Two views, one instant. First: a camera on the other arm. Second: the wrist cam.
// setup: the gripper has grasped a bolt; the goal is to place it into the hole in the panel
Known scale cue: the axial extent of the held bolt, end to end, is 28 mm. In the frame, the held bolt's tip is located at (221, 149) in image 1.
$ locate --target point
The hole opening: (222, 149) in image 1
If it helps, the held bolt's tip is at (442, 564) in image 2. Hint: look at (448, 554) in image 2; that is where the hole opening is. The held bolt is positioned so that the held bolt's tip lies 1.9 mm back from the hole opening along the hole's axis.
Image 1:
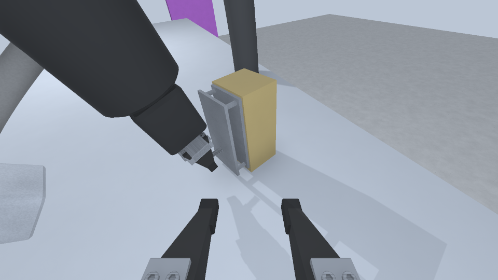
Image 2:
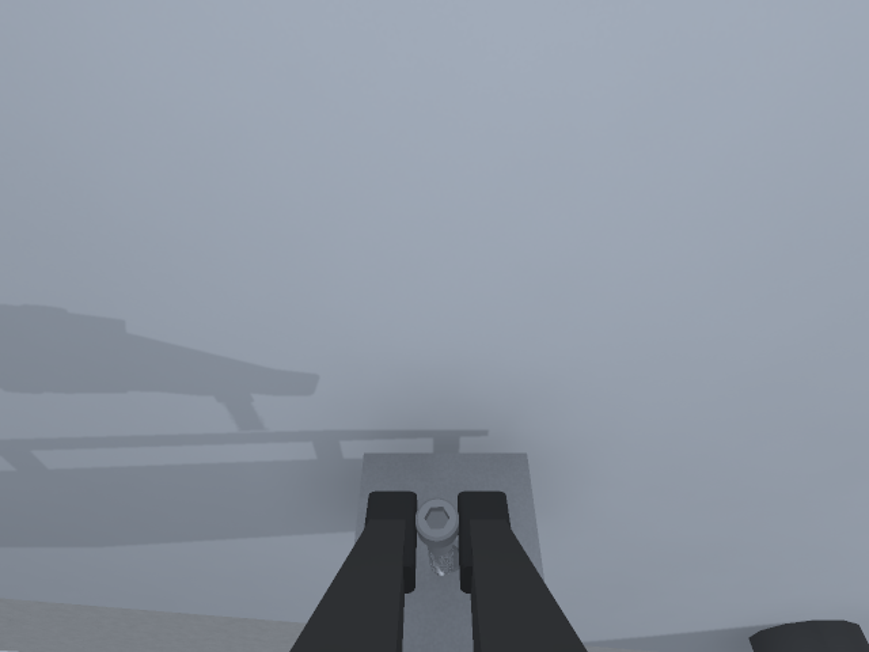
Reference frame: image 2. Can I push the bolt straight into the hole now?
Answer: No. Swing the bolt's back end 2.7 degrees to the right, pivoting on its leading end. Move the bolt 1.5 mm to the right and 3.1 mm further from the camera. Then guide it straight in.
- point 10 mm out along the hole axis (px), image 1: (215, 153)
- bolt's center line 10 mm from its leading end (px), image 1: (214, 153)
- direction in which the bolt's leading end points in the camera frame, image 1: [0.72, -0.48, 0.50]
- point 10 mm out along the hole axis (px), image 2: (449, 538)
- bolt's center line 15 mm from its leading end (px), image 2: (439, 541)
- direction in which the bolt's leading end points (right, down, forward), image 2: [0.05, 0.68, 0.74]
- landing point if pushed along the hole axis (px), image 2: (441, 566)
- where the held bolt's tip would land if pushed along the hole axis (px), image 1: (222, 148)

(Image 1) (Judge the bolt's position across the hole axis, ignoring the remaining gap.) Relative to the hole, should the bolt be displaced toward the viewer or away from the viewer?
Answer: Away from the viewer
